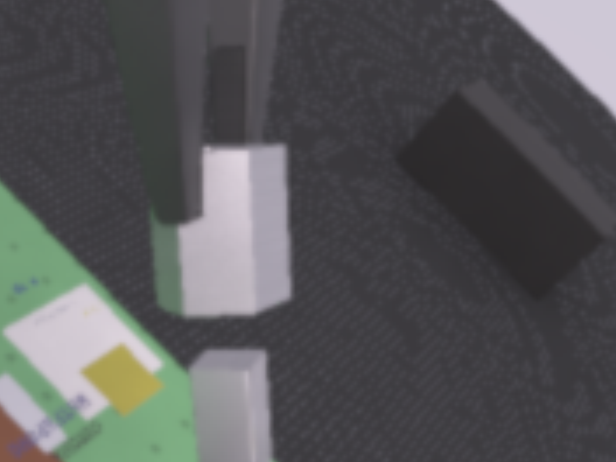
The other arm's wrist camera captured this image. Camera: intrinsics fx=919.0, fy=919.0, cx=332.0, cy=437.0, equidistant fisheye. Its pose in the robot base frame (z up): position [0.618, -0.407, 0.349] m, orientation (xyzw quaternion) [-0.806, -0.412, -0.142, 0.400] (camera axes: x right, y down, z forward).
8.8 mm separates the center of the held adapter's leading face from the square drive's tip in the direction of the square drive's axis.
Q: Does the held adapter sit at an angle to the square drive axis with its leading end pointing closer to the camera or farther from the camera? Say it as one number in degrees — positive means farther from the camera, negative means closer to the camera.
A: -1.9

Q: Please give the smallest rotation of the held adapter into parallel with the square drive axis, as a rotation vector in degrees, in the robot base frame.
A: [1, 1, 1]

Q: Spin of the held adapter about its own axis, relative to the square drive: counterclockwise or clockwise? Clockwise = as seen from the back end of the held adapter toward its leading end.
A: clockwise

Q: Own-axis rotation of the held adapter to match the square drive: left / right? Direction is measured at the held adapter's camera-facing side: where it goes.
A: right

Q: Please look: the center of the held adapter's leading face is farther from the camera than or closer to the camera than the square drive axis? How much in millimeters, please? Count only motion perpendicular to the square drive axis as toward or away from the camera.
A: 0.0 mm

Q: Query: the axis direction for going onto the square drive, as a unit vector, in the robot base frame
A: [0.70, 0.00, -0.72]
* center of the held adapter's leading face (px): [223, 303]
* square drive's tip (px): [227, 359]
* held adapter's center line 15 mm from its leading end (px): [218, 202]
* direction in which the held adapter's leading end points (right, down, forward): [0.03, 0.93, 0.36]
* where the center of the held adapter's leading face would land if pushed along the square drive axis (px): [227, 359]
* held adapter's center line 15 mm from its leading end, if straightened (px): [217, 202]
